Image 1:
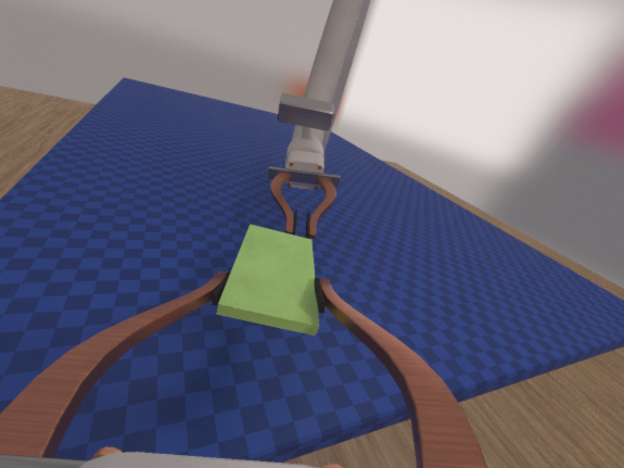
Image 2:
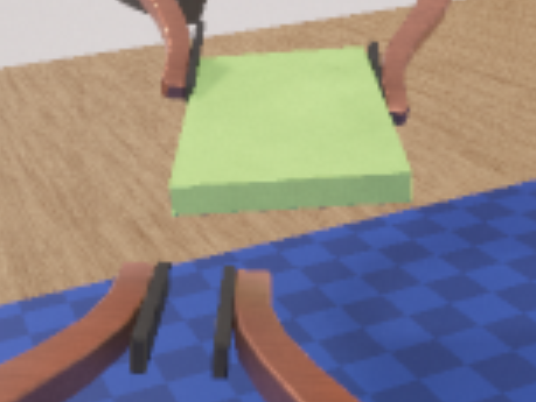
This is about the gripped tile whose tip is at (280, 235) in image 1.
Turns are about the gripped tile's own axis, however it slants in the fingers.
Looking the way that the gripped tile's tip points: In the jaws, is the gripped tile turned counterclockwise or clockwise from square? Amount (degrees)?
Clockwise, 11.1°
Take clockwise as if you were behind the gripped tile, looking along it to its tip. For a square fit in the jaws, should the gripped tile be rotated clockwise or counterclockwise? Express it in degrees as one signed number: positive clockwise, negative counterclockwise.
-11.1
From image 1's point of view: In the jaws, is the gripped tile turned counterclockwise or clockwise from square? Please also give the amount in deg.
Clockwise, 11.1°
